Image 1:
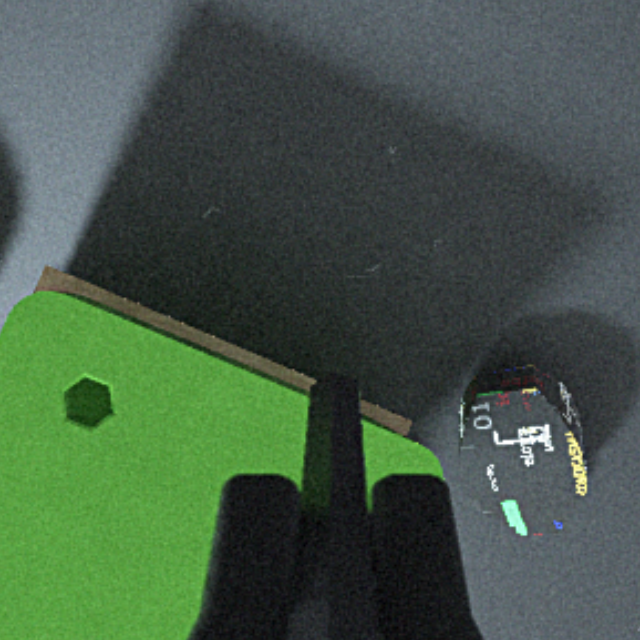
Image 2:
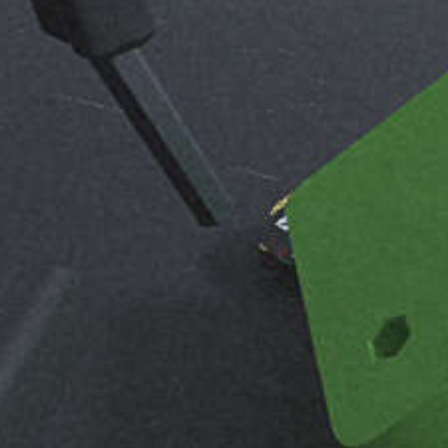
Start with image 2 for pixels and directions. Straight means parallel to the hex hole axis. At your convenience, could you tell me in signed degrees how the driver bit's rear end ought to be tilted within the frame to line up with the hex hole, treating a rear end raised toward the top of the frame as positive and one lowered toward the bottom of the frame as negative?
-12°

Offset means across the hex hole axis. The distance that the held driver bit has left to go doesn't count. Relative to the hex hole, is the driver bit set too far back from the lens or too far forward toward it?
Too far back from the lens, 32.1 mm.

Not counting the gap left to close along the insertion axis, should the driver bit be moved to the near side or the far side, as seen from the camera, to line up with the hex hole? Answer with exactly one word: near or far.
near

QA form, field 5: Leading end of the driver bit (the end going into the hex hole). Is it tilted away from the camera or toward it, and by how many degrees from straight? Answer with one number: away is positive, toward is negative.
10°
